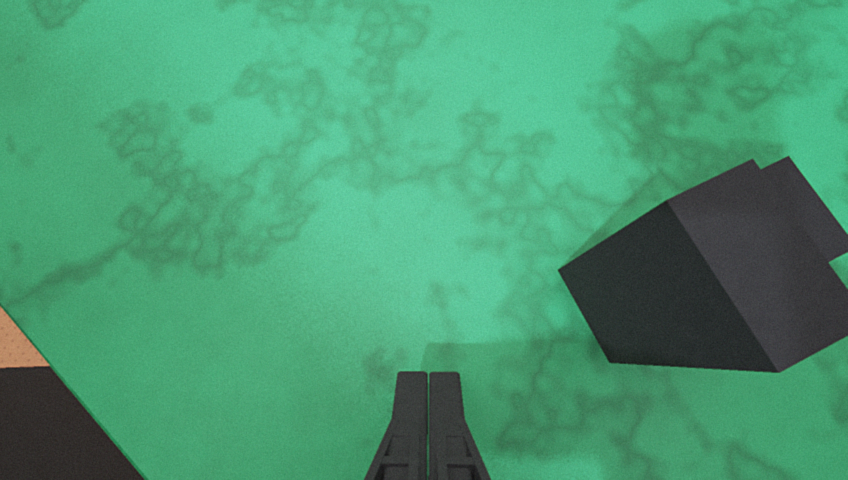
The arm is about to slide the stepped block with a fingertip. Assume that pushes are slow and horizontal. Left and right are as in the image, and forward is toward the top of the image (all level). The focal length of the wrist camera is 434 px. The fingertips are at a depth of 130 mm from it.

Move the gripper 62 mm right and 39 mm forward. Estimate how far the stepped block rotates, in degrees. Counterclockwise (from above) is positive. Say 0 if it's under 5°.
-12
